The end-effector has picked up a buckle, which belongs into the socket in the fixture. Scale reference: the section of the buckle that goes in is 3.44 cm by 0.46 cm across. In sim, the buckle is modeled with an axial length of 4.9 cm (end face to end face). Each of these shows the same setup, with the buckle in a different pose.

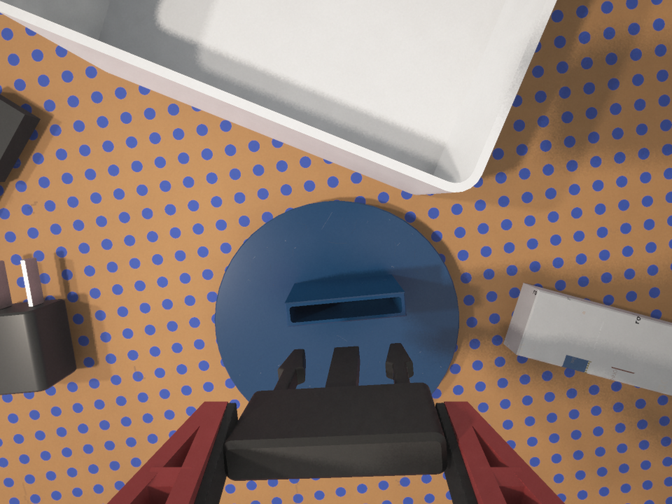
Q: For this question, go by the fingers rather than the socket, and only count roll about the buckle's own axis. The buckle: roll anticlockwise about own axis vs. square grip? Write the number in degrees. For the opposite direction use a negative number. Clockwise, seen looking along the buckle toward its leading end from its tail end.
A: 5

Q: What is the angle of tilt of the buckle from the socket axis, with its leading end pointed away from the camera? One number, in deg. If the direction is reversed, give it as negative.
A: 0

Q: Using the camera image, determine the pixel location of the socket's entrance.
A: (345, 309)

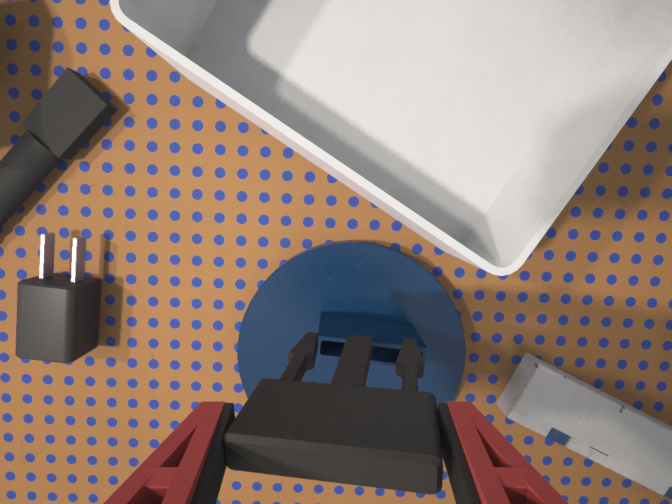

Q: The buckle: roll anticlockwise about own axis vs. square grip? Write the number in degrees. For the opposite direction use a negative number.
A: 1

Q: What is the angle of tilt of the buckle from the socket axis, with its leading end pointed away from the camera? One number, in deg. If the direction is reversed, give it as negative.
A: -4

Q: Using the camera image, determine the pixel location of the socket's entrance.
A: (371, 353)

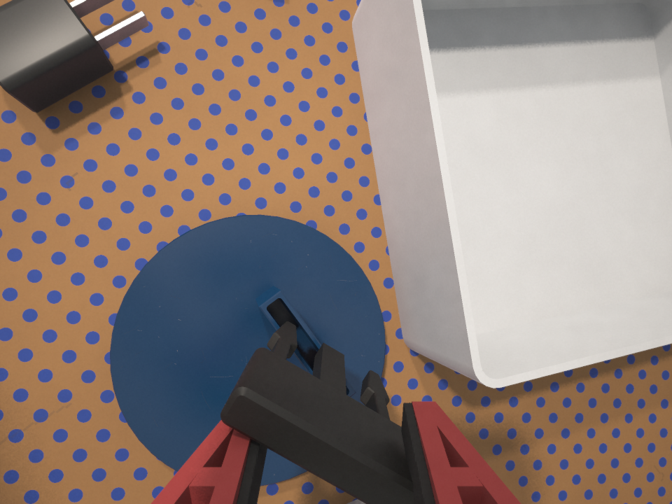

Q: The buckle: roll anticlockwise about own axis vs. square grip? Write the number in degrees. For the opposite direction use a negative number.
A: -31

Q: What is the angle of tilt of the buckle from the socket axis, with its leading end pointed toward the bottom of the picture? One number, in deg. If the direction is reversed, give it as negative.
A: -9

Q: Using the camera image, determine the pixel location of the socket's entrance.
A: (308, 350)

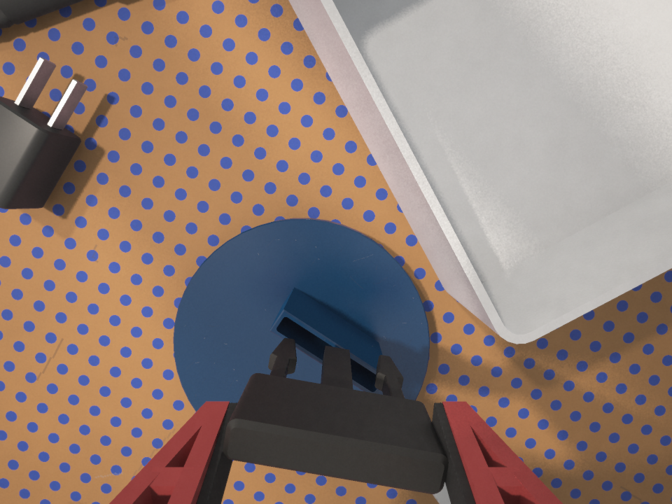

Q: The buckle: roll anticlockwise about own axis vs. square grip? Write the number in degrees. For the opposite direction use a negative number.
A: -10

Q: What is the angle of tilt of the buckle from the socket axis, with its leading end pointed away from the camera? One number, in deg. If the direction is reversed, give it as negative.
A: 0

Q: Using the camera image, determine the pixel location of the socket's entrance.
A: (329, 354)

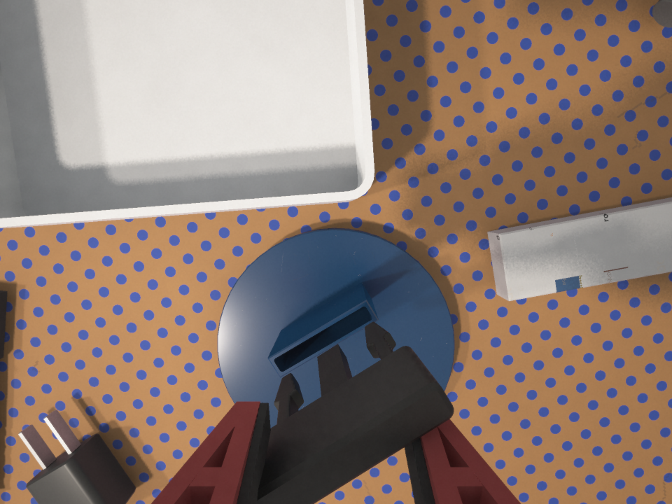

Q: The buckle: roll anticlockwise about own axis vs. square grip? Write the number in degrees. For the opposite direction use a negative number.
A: 31

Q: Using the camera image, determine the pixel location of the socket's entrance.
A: (322, 339)

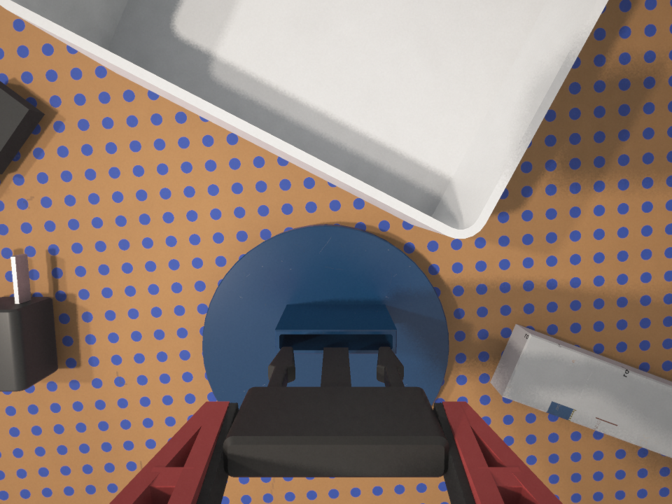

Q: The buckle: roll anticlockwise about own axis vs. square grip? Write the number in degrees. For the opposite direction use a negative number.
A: 0

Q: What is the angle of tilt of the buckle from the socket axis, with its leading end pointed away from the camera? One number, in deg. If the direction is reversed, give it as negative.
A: 0

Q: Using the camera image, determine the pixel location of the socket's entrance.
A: (336, 342)

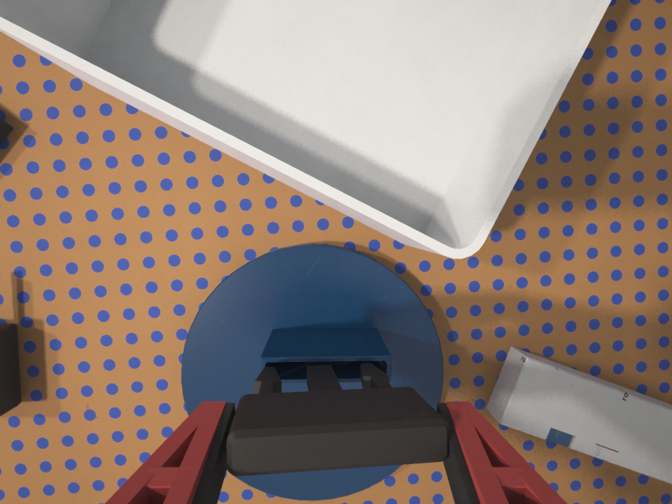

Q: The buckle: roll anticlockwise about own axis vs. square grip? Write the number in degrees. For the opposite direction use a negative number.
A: 1

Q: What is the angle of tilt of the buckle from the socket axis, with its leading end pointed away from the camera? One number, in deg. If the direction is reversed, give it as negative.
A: 6

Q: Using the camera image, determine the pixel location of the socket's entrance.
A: (326, 370)

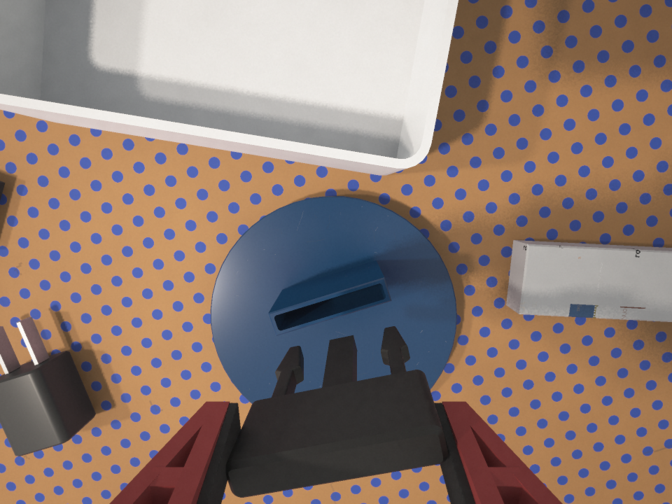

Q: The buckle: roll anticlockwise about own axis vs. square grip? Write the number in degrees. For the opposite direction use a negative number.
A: 14

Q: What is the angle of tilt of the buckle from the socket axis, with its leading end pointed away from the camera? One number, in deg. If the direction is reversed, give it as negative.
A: -4

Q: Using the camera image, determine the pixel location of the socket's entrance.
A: (329, 307)
